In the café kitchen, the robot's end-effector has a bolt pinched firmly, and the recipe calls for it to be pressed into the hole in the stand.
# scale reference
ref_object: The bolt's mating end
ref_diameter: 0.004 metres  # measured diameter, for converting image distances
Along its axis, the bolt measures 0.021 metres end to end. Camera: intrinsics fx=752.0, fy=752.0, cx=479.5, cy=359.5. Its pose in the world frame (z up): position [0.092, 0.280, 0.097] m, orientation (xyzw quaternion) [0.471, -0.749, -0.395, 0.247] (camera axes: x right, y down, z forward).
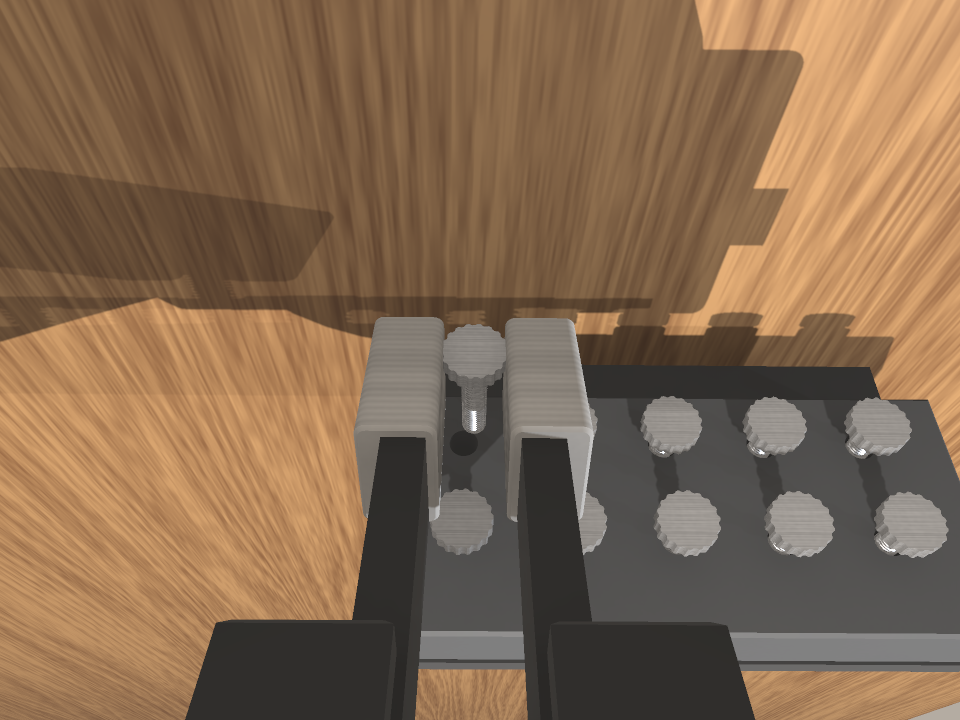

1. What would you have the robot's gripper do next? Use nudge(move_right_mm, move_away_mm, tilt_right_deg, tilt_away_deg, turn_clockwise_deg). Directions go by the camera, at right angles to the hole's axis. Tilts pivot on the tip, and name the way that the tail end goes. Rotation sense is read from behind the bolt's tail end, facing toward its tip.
nudge(-1.7, -0.2, 0, 0, 0)
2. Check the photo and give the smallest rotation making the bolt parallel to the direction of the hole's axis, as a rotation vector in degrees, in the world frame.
[0, 0, 0]
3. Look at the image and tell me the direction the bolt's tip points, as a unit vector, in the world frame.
[-0.90, 0.44, 0.00]
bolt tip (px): [474, 423]
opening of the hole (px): [463, 443]
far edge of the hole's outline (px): [463, 430]
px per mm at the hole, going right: 5.8
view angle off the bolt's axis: 30 degrees
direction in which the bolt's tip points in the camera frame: [-0.01, 0.57, 0.82]
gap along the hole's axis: 0.64 cm
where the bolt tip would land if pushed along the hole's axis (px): [473, 442]
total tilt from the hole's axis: 0 degrees
